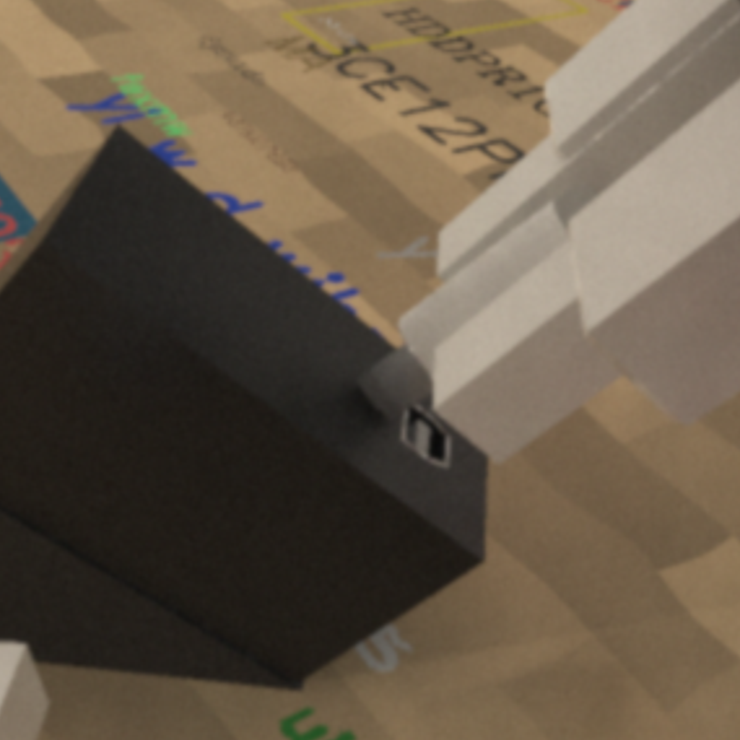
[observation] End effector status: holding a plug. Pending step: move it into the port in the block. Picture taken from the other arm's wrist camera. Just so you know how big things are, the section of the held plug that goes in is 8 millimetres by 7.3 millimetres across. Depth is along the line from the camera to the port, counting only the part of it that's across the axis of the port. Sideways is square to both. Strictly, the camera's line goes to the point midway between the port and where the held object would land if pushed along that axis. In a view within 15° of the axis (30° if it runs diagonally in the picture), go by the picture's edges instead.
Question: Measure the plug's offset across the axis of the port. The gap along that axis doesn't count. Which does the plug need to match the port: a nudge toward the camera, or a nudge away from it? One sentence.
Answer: It needs a nudge away from the camera.
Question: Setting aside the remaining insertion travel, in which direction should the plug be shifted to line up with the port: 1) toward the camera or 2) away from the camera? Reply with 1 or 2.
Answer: 2
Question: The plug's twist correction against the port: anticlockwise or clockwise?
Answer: The twist correction is anticlockwise.
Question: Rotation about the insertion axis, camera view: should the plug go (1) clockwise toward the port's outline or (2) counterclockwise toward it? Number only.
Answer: 2
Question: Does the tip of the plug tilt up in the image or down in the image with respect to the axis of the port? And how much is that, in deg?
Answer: up, 3°
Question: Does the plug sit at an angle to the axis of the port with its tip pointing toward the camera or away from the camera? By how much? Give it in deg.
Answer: away, 7°
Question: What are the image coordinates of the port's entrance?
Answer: (426, 435)
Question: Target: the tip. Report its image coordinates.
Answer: (384, 392)
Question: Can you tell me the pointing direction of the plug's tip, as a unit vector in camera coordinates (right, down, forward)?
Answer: [-0.67, 0.43, 0.60]
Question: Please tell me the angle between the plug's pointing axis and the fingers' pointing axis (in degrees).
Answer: 11°
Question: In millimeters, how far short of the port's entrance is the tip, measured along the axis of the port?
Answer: 1 mm
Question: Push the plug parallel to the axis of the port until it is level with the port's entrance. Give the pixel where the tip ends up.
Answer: (377, 397)
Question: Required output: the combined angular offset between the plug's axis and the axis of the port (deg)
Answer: 7°
